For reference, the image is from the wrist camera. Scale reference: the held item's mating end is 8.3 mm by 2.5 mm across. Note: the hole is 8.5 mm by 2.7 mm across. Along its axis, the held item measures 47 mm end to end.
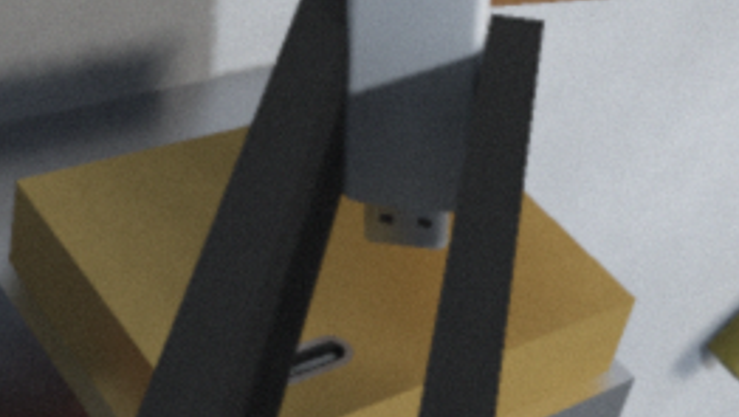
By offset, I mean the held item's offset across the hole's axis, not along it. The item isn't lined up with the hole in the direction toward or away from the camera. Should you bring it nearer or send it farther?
Nearer
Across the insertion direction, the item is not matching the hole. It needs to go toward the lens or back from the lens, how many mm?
Toward the lens, 7.9 mm.
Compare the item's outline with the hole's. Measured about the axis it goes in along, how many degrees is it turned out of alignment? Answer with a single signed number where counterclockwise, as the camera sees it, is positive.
-44 degrees
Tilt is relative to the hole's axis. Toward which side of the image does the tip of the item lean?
Right
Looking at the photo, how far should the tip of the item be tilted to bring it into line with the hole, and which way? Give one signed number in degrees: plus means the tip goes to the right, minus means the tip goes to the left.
-9°
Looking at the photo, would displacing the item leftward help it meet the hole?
Yes
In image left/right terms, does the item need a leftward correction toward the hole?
Yes
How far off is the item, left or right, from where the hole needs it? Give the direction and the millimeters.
6.4 mm right
